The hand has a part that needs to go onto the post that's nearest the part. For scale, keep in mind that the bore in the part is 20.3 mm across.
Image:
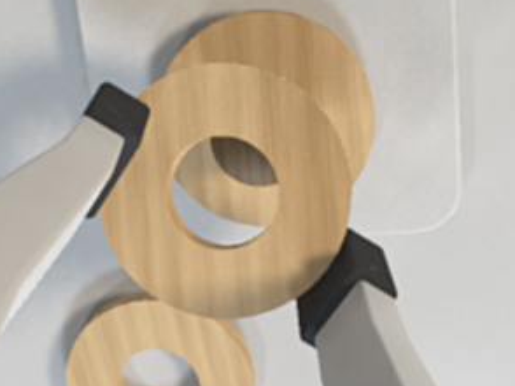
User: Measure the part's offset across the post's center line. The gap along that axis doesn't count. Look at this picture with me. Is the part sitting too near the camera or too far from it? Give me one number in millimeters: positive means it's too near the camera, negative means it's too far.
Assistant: -7.5 mm
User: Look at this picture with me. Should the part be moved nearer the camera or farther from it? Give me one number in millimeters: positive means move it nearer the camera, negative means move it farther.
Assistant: +7.5 mm
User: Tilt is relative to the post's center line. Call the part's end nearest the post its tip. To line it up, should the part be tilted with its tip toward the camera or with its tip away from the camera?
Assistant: Tilt it 10° with its tip toward the camera.
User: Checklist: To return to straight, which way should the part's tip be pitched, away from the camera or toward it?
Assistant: The tip should be pitched 10° toward the camera.
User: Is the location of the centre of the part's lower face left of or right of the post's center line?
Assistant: Left
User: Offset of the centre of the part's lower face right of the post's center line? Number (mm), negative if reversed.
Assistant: -2.5
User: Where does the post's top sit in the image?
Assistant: (258, 139)
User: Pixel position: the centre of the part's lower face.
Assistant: (226, 189)
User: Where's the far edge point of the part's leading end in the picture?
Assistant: (184, 302)
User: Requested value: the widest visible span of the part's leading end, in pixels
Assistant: 249
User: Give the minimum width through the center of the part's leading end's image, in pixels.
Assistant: 242
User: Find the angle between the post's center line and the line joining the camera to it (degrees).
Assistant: 15
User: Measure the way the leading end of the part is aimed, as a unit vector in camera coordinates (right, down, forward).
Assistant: [0.13, -0.11, 0.99]
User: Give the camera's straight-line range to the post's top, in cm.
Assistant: 17.4 cm
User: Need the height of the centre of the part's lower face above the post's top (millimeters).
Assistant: 12.6
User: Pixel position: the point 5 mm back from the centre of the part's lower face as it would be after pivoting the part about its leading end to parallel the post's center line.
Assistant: (223, 198)
